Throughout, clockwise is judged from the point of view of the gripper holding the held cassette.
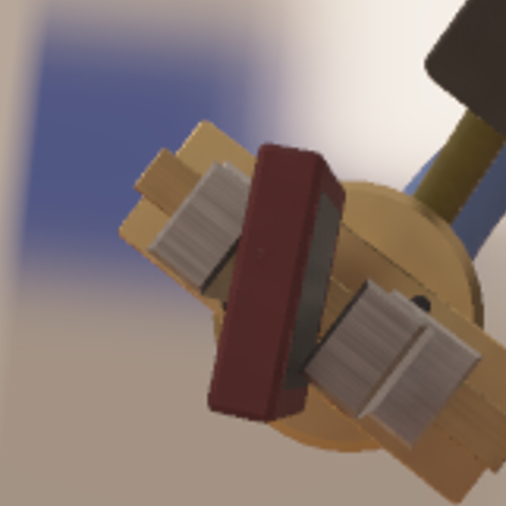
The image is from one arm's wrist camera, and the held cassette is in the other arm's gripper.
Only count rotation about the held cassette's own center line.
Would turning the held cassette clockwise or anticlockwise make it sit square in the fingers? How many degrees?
Anticlockwise, 26 degrees

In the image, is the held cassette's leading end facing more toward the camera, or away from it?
Toward
